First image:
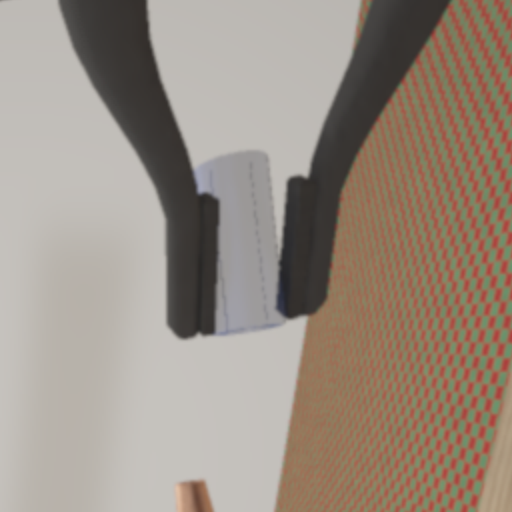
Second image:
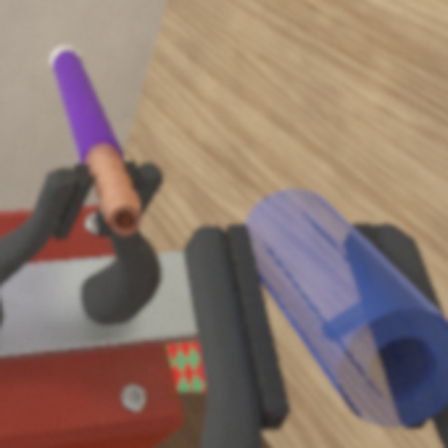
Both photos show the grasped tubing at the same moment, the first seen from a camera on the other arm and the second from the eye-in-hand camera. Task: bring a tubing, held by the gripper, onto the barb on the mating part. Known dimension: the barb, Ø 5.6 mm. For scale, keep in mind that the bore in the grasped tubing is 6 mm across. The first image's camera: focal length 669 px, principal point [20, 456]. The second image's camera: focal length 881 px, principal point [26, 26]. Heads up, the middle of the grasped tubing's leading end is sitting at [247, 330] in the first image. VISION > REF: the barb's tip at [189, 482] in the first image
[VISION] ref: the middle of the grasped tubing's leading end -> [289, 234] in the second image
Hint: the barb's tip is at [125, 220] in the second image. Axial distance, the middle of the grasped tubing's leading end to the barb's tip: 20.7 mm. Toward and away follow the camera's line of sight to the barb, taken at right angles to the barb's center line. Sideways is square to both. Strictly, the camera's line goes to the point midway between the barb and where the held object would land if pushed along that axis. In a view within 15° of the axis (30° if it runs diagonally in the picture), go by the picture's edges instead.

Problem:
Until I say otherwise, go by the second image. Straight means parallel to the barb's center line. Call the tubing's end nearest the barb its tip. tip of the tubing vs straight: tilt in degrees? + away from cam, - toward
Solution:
-3.6°

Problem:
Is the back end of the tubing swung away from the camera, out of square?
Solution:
Yes

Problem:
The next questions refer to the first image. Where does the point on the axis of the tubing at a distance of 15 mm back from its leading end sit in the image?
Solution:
[236, 232]

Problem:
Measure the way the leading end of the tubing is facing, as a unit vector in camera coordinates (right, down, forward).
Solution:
[0.13, 0.99, 0.06]

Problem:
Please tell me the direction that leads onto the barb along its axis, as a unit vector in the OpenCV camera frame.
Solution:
[0.18, 0.98, 0.02]

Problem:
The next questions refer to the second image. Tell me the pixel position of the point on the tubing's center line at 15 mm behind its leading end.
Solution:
[349, 305]

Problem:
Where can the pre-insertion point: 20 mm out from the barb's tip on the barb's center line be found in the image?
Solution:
[151, 289]

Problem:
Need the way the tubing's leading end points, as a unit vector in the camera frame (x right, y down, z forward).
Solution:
[-0.09, -0.22, 0.97]

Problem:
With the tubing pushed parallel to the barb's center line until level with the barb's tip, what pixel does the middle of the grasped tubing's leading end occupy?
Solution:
[238, 171]

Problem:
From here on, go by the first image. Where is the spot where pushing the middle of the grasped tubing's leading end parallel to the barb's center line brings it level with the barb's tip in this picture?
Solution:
[270, 462]

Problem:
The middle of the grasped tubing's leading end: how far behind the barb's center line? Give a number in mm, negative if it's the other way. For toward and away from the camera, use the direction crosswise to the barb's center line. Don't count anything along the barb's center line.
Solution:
11.3

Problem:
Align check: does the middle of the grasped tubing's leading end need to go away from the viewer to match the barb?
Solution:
No
